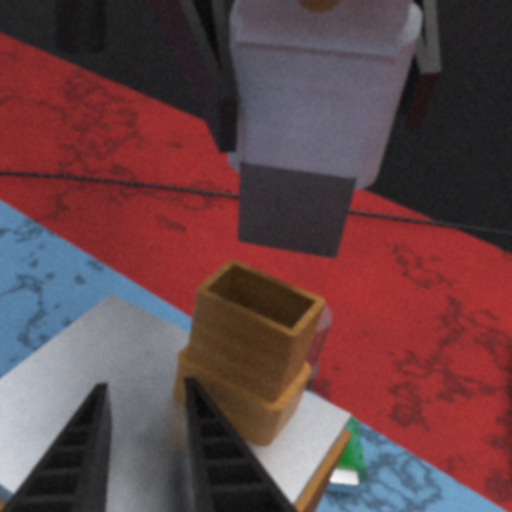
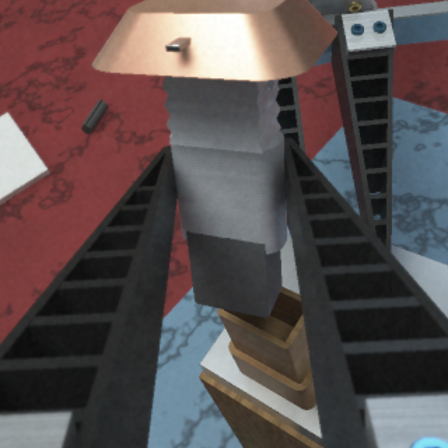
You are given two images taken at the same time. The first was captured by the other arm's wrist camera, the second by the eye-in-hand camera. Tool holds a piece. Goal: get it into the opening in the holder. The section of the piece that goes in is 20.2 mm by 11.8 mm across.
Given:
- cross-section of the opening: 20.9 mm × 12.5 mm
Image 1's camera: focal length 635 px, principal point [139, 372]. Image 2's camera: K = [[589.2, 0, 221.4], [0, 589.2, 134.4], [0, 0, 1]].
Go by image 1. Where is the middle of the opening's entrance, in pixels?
[261, 295]
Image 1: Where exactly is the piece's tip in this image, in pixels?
[291, 229]
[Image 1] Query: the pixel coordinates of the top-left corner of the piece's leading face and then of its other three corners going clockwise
[252, 201], [343, 216], [333, 258], [239, 242]
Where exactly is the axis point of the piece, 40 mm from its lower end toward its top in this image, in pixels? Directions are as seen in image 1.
[317, 57]
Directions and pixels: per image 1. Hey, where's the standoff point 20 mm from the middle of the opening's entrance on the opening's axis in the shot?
[281, 214]
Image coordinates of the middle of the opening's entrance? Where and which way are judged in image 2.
[265, 307]
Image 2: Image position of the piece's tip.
[239, 296]
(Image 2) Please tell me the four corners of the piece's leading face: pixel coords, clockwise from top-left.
[213, 277], [280, 290], [267, 318], [197, 303]
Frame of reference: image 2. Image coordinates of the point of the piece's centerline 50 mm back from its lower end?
[224, 122]
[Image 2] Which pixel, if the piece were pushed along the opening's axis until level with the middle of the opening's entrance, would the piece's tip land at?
[251, 324]
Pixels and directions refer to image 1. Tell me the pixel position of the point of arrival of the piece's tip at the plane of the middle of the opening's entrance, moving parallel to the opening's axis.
[277, 283]
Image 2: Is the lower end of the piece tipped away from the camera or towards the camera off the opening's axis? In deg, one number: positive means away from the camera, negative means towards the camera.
-14
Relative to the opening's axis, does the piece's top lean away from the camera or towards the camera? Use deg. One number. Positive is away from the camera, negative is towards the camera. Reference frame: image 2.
14
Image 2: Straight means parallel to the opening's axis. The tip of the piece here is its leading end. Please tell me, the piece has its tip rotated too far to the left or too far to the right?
Too far to the left.
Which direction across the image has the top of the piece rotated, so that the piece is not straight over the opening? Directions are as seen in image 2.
Right
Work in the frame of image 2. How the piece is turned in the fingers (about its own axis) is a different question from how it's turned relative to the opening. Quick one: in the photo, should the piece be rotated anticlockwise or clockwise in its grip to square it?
It should be rotated anticlockwise in its grip.
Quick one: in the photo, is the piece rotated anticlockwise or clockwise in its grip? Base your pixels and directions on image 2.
It's rotated clockwise in its grip.
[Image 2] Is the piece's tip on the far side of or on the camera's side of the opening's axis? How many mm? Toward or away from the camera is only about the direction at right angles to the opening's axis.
Camera's side, 3 mm
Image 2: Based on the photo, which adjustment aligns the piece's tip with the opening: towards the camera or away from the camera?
Away
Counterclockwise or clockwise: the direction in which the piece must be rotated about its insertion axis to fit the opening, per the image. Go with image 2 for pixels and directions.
clockwise
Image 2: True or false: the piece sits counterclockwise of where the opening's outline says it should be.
True.
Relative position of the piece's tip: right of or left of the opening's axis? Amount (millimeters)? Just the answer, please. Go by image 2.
Left, 5 mm
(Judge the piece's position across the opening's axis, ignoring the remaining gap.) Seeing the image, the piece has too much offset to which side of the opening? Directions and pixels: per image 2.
The left
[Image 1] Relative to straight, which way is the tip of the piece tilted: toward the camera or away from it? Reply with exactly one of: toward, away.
away
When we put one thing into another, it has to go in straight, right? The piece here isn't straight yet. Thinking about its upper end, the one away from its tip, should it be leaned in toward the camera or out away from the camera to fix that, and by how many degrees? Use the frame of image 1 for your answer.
Out away from the camera, 20 degrees.
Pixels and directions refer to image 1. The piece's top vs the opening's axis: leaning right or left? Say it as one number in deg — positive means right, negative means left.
-4
